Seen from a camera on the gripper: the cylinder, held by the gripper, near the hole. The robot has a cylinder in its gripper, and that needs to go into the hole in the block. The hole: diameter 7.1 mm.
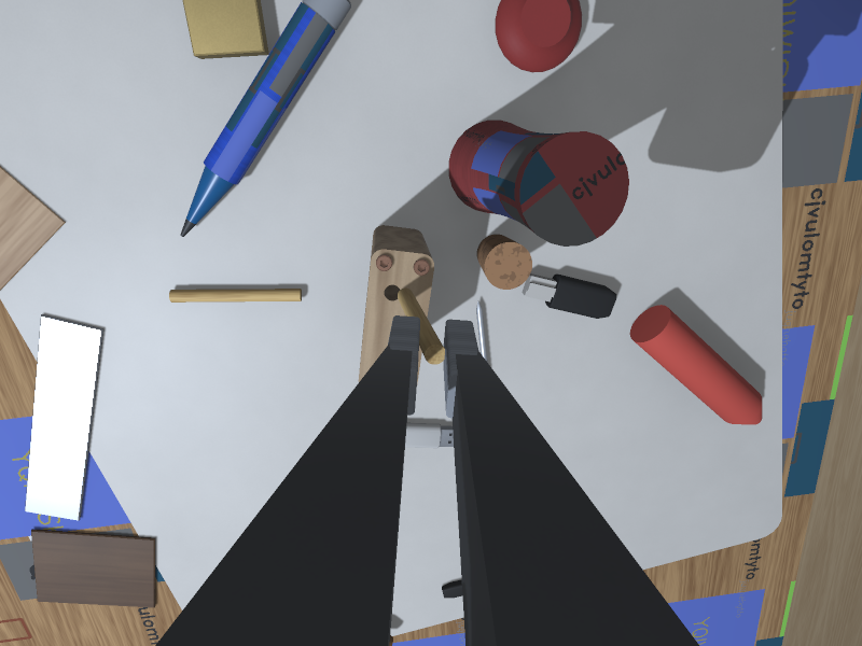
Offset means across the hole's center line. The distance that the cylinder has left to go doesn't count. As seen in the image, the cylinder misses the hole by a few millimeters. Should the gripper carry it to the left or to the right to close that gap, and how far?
To the left, 5.3 mm
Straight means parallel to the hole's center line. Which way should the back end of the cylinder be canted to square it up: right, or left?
It should be canted left.
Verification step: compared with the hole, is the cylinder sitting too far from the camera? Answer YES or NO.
YES
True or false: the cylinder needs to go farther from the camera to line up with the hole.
False
